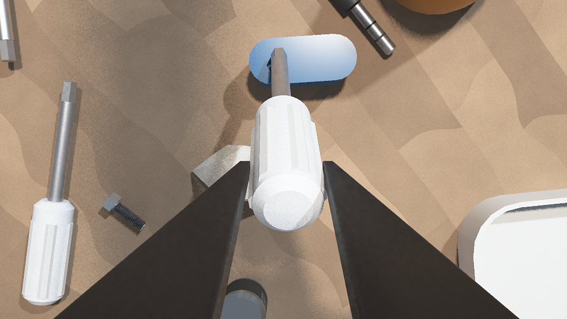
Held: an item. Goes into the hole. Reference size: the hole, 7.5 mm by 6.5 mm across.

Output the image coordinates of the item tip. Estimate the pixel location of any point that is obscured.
(278, 54)

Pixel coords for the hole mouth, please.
(275, 64)

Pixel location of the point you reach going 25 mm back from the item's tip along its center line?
(280, 76)

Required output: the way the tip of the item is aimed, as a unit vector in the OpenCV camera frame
[-0.03, -0.53, 0.84]

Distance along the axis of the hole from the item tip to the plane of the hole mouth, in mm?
Hard to tell from nearly end-on: roughly 0 to 17 mm. A look from the side would help.

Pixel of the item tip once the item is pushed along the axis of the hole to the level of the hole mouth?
(279, 55)

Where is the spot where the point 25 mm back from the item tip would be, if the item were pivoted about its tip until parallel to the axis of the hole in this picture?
(277, 45)

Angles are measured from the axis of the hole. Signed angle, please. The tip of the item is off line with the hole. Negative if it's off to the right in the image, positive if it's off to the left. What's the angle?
2.0°

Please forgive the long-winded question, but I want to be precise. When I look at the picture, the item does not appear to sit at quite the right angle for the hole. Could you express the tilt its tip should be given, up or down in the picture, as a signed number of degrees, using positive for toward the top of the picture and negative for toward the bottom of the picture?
-27.9°

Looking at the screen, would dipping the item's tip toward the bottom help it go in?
Yes

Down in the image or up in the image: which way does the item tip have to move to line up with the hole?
down

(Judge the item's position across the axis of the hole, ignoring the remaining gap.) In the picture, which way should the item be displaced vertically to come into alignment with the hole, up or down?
Down

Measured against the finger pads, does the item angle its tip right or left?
left
